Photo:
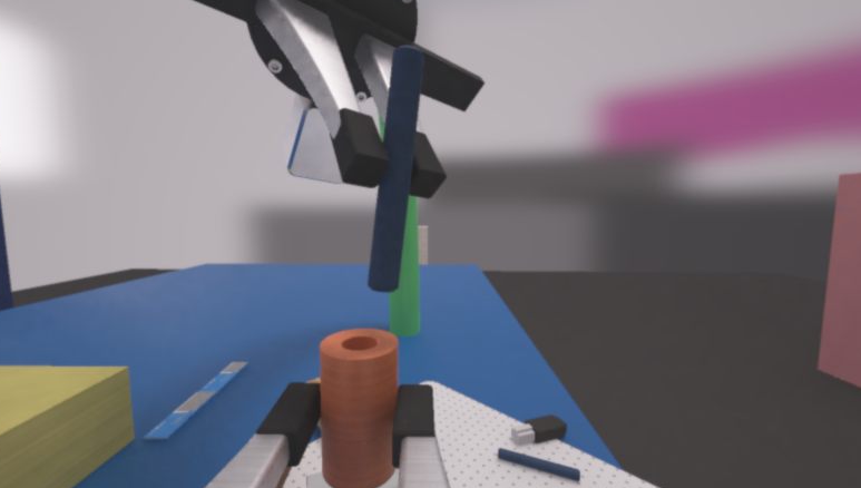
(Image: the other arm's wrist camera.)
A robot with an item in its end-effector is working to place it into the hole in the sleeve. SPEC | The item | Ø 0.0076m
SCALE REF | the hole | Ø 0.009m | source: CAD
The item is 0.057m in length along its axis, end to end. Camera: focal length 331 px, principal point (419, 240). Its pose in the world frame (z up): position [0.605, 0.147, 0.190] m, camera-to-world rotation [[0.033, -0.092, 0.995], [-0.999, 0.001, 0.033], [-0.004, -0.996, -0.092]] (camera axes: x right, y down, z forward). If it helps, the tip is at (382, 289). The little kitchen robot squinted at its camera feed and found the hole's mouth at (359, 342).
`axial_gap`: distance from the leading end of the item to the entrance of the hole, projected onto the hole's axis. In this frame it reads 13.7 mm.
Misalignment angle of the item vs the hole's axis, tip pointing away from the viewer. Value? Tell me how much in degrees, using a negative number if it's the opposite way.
-2

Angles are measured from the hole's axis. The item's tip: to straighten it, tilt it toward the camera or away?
Away, by 2°.

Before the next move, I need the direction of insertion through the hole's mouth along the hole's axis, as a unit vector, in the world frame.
[0.00, 0.02, -1.00]

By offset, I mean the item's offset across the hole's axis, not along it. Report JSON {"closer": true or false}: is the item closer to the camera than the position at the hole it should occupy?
{"closer": true}

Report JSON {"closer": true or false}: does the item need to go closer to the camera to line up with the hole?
{"closer": false}

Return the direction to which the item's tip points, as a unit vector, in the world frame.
[-0.06, 0.12, -0.99]

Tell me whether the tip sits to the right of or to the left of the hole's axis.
Right

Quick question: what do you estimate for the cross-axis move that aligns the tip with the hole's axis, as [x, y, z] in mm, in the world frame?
[0.9, 5.8, 0.1]

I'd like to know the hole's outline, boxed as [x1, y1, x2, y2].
[341, 335, 378, 350]

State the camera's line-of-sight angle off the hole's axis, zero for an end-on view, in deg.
68 degrees

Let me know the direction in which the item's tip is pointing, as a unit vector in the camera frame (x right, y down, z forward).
[-0.11, 0.99, 0.04]

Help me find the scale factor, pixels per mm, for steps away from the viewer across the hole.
1.6

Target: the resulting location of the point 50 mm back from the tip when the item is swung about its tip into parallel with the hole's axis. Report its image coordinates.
(382, 74)

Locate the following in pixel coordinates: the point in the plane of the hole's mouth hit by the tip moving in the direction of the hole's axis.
(382, 344)
